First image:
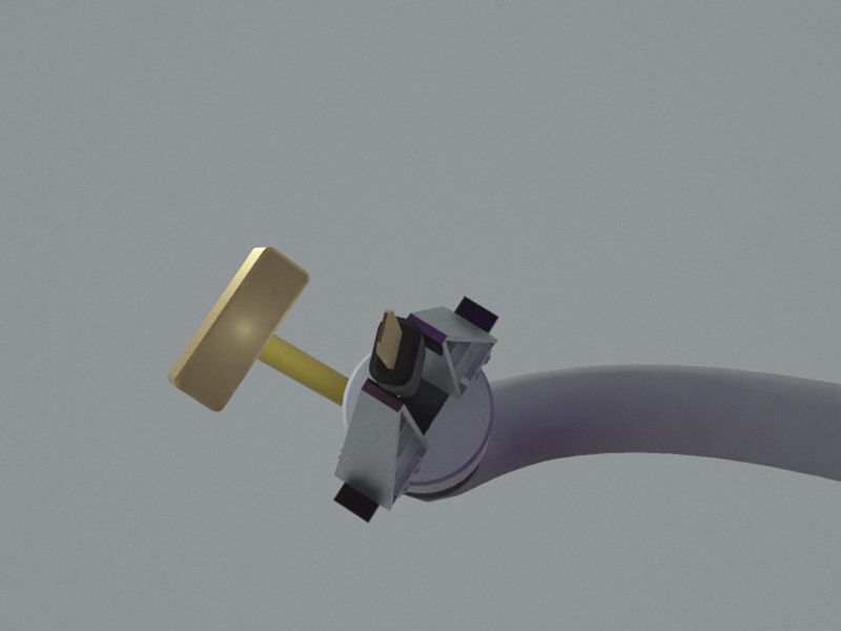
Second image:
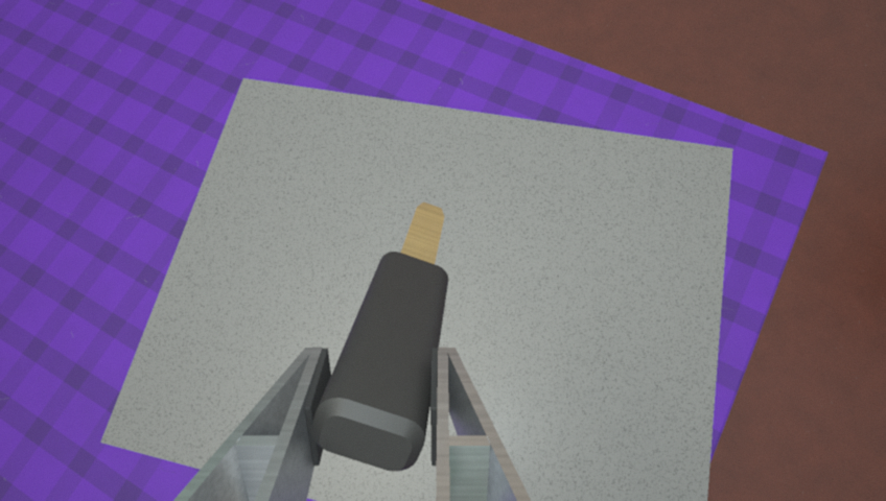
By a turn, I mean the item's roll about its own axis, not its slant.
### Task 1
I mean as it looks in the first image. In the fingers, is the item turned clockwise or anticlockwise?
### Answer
Anticlockwise
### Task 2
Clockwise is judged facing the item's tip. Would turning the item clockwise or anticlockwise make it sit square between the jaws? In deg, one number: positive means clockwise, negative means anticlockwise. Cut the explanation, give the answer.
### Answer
19
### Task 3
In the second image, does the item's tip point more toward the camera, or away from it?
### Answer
Away
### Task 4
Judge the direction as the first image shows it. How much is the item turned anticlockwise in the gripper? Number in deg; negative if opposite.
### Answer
19
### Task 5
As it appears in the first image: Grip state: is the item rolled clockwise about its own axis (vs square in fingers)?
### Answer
No
